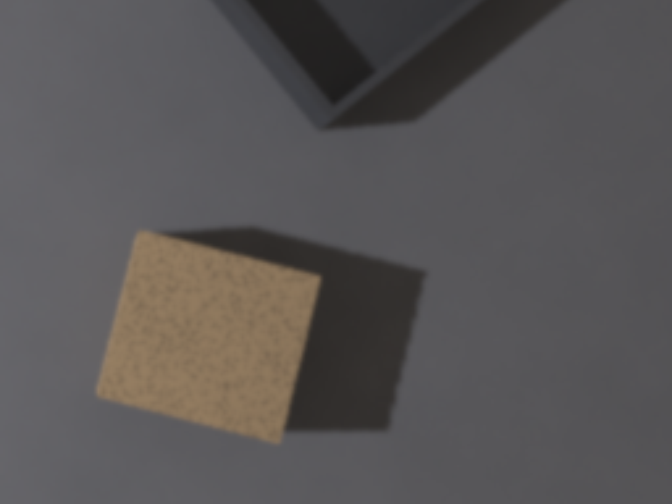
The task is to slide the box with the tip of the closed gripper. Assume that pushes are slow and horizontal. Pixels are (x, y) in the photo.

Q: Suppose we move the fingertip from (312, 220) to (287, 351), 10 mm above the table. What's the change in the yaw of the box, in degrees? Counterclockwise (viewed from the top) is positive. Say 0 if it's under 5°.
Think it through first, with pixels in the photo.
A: In the photo, it goes mostly down.
The center of mass is at (205, 334).
The push's line passes right of the center of mass.
Pushing down, right of the center of mass, turns it clockwise.
Answer: -34
